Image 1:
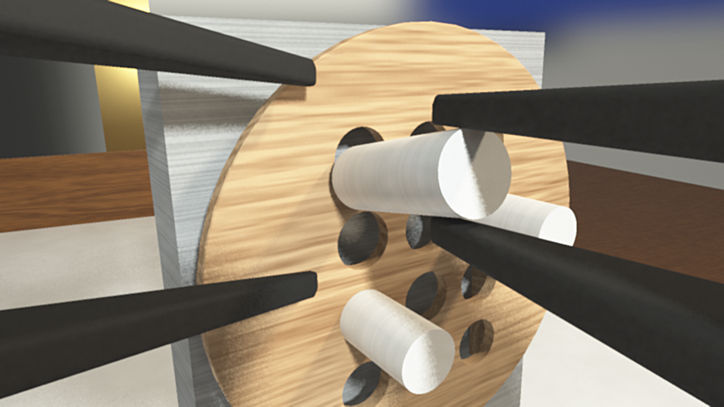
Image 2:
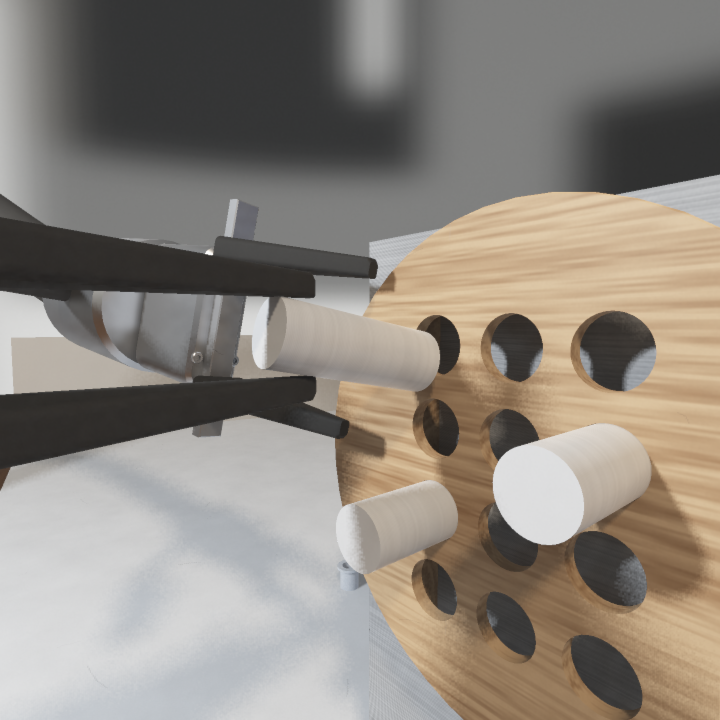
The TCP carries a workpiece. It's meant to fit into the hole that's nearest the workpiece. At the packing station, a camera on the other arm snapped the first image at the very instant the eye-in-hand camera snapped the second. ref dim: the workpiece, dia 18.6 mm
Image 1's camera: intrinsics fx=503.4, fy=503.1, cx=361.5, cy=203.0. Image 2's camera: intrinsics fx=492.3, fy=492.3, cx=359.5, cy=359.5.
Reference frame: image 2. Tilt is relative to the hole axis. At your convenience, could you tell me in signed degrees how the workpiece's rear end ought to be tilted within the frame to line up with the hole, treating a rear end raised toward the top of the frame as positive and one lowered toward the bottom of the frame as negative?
-11.1°

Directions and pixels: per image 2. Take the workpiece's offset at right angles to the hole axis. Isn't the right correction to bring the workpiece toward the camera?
Yes

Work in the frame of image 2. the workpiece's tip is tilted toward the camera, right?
yes

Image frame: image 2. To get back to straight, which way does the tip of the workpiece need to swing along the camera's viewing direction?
Away from the camera

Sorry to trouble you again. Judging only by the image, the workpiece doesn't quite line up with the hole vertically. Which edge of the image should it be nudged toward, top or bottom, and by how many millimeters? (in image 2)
Top, 5 mm

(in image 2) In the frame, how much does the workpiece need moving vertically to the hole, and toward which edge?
5 mm, toward the top edge
